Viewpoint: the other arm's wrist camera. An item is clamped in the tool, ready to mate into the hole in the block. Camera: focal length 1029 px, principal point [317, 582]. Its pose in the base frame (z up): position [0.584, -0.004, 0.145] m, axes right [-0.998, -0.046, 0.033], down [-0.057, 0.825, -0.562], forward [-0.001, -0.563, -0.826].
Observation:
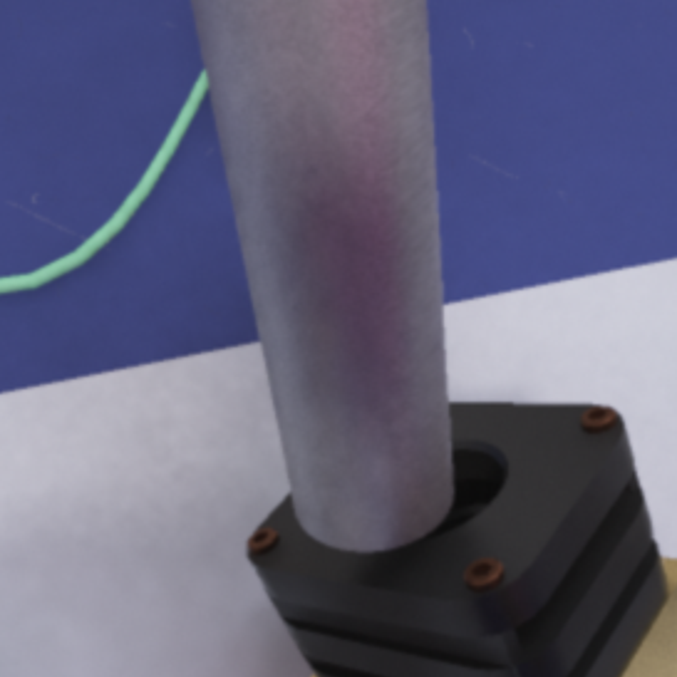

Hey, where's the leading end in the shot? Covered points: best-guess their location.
[374, 504]

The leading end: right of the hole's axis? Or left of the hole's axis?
Left

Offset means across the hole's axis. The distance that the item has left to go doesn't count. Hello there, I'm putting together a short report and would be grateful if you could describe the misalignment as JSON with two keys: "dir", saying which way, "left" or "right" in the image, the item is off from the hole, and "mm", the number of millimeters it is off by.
{"dir": "left", "mm": 9.1}

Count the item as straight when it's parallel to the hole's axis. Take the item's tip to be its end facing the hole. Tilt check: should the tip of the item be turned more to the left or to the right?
right

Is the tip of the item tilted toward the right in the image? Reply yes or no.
no

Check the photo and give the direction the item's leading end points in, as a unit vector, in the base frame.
[-0.18, 0.16, -0.97]

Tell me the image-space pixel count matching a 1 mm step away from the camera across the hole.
3.1

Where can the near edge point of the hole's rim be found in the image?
[446, 528]

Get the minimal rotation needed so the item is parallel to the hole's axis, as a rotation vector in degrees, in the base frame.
[7, 16, 1]

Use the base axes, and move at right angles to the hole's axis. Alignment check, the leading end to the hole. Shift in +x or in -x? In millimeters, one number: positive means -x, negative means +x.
6.8

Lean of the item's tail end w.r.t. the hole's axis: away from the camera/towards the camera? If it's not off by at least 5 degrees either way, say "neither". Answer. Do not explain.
Towards

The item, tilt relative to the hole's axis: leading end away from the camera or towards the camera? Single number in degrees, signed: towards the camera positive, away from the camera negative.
-11

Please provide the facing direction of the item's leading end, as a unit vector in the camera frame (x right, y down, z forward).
[0.14, 0.69, 0.71]

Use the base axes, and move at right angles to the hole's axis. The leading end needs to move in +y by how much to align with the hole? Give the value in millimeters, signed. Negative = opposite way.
-9.4

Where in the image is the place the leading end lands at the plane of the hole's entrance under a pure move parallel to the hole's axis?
[387, 533]

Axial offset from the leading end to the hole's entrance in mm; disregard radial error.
6.1 mm

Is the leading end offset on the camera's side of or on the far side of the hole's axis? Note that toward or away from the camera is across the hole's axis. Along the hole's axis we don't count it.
Camera's side

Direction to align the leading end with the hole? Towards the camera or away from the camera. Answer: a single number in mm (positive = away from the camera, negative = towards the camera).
7.2

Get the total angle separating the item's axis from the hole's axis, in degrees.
17 degrees
